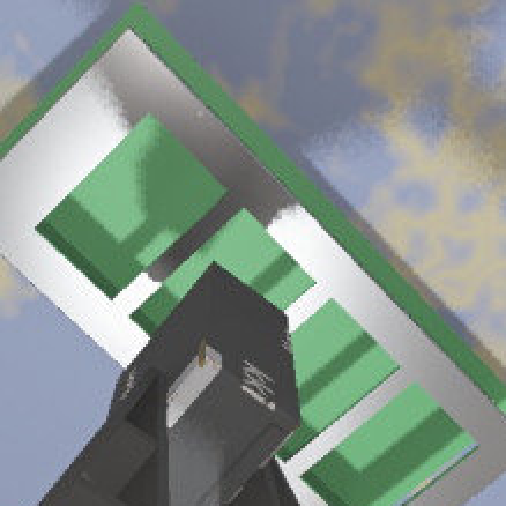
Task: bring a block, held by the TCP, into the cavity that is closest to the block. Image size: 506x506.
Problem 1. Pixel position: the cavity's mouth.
(221, 299)
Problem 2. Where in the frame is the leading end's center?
(201, 345)
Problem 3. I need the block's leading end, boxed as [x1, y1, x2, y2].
[122, 263, 283, 421]
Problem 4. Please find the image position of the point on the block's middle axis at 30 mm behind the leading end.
(193, 429)
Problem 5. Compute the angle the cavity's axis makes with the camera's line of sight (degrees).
20°
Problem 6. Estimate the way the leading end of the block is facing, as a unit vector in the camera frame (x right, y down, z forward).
[0.04, -0.34, 0.94]
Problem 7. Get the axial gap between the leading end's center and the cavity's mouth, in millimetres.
32.4 mm
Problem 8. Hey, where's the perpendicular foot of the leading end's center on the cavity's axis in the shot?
(222, 362)
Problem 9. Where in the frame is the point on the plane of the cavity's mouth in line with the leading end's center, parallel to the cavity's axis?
(203, 284)
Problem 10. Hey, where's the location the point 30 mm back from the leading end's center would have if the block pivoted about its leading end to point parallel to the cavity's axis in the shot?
(198, 425)
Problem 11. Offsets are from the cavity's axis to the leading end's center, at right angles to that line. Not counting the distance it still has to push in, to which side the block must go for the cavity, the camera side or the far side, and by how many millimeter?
To the far side, 3.3 mm.
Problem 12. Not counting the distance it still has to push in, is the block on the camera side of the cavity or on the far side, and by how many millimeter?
On the camera side, 3.3 mm.
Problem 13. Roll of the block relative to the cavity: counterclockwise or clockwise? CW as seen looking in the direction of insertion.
counterclockwise
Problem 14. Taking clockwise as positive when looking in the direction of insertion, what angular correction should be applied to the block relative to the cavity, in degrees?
9°
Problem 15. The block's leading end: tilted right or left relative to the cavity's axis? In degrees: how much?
right, 1°
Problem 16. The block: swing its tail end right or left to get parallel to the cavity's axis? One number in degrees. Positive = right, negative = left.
+1
